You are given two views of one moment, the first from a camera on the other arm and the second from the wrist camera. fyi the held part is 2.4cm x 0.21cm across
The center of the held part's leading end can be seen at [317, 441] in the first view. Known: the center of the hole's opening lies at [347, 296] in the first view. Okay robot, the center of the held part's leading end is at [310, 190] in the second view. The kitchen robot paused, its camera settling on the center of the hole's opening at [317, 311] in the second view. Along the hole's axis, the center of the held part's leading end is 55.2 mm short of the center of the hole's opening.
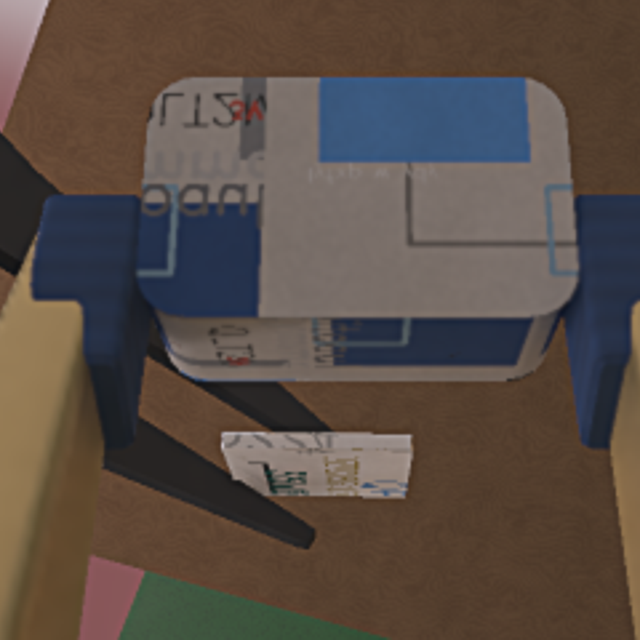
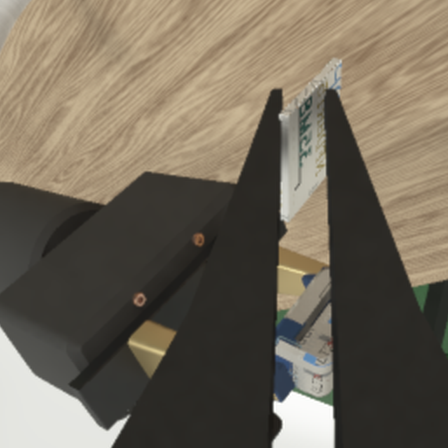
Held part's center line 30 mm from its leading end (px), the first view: [322, 486]
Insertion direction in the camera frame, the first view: [0.00, -0.49, -0.87]
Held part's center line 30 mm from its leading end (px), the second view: [312, 92]
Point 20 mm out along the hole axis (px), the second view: [319, 270]
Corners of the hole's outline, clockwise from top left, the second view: [333, 282], [341, 285], [300, 342], [292, 338]
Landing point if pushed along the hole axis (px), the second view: [306, 318]
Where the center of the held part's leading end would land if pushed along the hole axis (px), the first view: [302, 311]
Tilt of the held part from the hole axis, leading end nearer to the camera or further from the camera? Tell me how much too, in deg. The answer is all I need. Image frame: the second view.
0°
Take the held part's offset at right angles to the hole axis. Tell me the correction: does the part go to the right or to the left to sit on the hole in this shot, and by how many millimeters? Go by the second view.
To the right, 3.2 millimeters
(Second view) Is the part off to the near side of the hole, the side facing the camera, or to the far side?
near
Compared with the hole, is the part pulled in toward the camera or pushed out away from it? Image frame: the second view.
Pulled in
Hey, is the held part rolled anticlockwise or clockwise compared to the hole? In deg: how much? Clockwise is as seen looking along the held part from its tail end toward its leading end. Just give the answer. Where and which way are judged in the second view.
Anticlockwise, 1°
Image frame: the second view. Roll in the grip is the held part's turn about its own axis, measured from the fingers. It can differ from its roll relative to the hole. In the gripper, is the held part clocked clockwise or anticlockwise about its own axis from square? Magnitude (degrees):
Clockwise, 30°
